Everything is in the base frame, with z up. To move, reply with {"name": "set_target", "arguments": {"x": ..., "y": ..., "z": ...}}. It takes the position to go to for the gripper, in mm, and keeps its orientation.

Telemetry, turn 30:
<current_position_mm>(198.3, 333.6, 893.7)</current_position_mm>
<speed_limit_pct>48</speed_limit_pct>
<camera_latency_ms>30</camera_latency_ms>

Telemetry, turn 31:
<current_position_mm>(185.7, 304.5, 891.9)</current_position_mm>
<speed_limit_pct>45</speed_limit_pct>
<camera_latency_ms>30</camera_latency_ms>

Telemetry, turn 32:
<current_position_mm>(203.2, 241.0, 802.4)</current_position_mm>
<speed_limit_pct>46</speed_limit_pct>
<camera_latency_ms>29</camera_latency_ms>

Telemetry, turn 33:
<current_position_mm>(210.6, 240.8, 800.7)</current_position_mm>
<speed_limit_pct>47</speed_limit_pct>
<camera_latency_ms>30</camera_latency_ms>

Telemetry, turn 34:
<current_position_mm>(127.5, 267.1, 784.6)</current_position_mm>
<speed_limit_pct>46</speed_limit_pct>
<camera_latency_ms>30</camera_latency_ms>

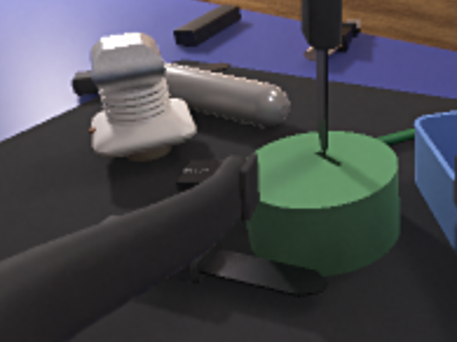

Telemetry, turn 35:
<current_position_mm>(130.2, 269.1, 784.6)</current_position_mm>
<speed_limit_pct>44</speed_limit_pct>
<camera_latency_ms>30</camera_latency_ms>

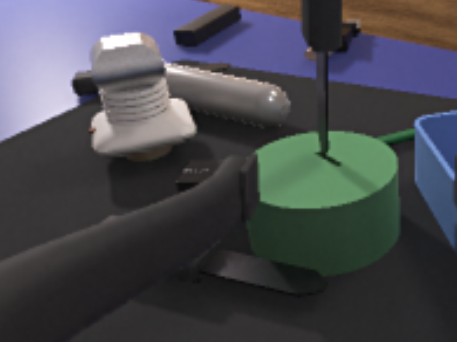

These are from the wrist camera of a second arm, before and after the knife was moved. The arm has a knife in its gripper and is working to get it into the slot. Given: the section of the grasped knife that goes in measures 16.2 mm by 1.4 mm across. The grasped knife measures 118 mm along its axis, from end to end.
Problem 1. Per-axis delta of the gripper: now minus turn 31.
(-55.5, -35.4, -107.3)

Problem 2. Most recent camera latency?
30 ms
